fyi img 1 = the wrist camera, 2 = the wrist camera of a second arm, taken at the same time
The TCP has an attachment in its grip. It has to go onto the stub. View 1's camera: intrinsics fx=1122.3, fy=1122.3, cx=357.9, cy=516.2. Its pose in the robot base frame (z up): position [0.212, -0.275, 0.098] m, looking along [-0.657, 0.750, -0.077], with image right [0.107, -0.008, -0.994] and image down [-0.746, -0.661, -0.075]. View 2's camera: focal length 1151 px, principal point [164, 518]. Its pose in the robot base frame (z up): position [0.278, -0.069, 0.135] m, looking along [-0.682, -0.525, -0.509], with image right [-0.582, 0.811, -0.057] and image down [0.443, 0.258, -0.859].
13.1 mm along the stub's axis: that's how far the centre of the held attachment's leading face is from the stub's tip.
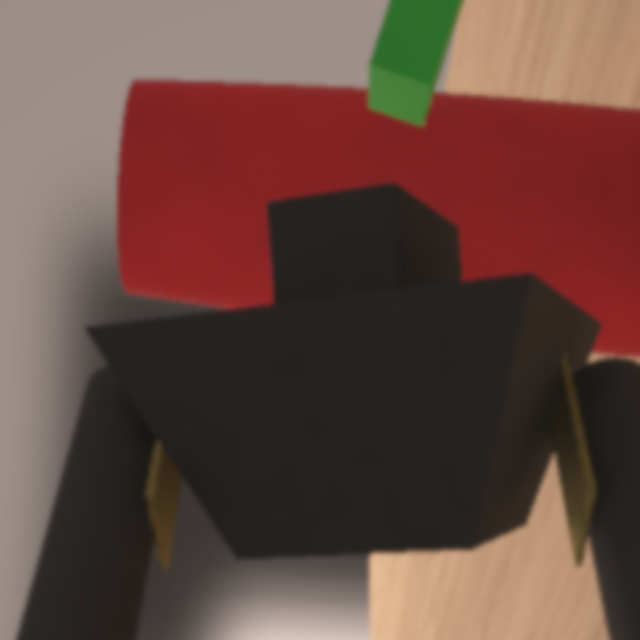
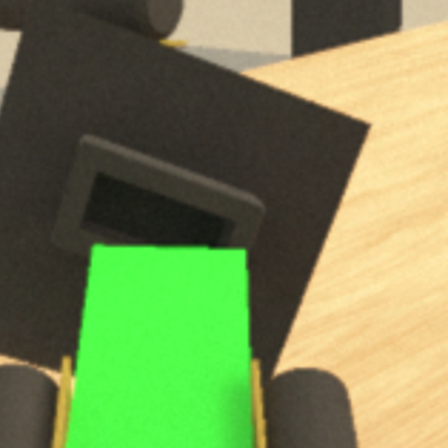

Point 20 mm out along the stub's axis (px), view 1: [340, 273]
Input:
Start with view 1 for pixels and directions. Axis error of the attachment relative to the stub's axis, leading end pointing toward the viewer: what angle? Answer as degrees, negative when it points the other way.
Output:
-5
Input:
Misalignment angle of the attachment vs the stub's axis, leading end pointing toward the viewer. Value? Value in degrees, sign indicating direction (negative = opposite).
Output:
-5
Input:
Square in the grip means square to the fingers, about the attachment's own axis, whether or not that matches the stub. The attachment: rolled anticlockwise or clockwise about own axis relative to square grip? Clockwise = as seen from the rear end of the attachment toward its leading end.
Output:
Anticlockwise
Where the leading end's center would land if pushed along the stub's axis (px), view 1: [408, 97]
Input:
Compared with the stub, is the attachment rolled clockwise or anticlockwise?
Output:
Anticlockwise
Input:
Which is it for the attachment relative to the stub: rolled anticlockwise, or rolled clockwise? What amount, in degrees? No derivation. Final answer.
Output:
Anticlockwise, 19°
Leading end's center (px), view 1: [369, 214]
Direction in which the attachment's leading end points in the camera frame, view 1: [-0.07, -1.00, -0.06]
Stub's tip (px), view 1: [397, 97]
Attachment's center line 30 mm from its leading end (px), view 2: [150, 198]
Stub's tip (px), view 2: [168, 271]
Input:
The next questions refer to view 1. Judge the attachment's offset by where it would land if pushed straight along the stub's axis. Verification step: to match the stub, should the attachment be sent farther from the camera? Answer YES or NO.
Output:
YES
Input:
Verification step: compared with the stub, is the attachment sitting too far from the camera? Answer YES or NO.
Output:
NO
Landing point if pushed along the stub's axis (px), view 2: [154, 279]
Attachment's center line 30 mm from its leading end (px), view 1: [388, 487]
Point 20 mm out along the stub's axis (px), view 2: [172, 191]
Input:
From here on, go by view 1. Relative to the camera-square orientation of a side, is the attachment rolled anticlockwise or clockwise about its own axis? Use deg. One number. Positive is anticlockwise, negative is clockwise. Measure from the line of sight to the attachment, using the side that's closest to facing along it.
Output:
17
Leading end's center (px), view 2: [157, 224]
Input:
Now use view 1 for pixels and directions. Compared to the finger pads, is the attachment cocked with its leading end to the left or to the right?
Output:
Left
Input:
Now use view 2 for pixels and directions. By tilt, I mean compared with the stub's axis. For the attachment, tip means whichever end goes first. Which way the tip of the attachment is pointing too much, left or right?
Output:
It points too much to the right.
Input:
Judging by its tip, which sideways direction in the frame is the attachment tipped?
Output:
Right
